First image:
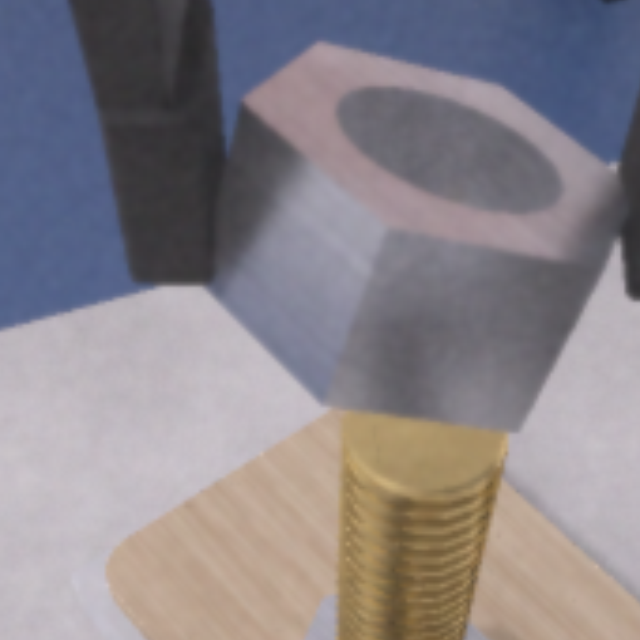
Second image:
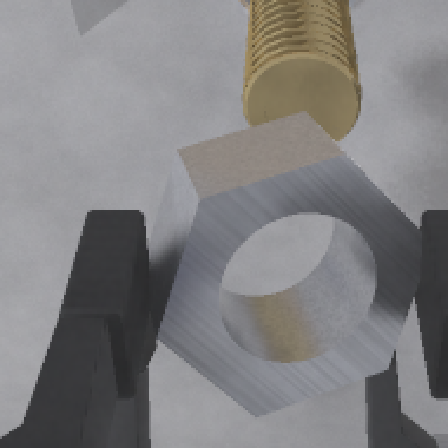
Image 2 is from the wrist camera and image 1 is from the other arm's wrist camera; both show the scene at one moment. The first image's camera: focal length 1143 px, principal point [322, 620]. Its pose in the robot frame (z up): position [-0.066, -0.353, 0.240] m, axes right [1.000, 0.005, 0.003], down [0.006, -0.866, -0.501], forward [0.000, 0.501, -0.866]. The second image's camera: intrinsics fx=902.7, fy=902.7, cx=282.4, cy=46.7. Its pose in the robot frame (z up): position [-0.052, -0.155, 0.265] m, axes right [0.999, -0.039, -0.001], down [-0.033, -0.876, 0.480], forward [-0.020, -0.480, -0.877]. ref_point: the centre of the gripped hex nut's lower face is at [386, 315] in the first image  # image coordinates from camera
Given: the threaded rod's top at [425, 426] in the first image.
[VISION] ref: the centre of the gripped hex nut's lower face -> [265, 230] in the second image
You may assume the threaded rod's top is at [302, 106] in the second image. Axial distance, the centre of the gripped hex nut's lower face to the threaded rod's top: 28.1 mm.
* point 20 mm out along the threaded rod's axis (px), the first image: [439, 321]
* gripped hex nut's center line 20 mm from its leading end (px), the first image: [449, 150]
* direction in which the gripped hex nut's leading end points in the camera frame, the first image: [-0.28, 0.66, 0.70]
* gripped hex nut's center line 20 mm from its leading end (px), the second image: [298, 288]
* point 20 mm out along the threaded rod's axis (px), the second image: [304, 167]
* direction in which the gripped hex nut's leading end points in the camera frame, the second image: [-0.27, -0.25, 0.93]
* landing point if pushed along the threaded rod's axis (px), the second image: [267, 137]
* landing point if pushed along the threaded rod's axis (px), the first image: [376, 466]
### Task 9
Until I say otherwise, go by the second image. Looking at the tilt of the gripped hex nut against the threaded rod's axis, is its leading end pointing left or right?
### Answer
left
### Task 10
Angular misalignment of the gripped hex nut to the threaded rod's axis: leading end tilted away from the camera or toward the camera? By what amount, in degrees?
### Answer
away, 14°
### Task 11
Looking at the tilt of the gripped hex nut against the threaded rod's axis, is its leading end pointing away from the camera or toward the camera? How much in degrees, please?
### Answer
away, 14°
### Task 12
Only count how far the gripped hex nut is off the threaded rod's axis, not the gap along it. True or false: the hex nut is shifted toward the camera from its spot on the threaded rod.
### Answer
False
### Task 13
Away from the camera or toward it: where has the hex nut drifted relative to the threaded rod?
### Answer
Away from it
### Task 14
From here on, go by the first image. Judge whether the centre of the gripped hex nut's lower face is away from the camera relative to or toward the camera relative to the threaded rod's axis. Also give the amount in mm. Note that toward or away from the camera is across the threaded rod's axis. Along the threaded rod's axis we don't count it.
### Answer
toward, 7.8 mm
